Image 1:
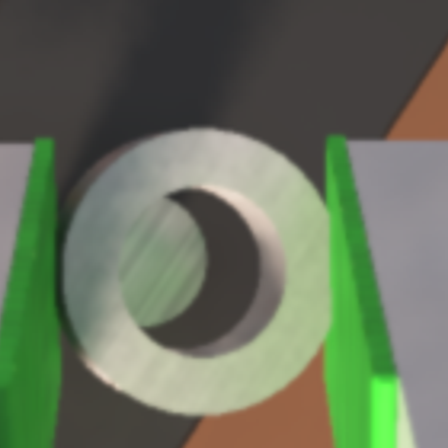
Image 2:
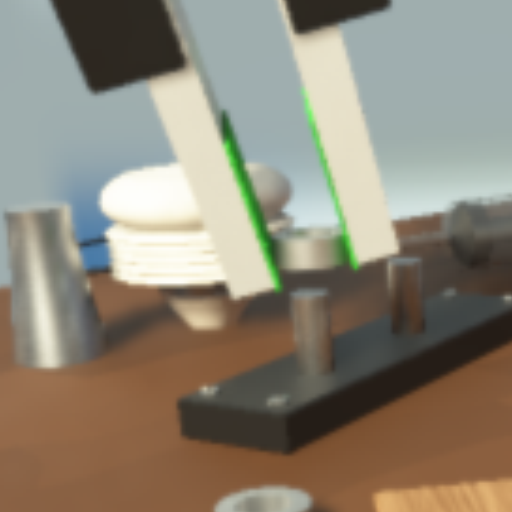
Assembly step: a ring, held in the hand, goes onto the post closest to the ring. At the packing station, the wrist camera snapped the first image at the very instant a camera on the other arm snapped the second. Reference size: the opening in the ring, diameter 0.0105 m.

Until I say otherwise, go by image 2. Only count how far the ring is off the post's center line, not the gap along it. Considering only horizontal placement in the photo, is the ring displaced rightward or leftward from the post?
It's displaced rightward.
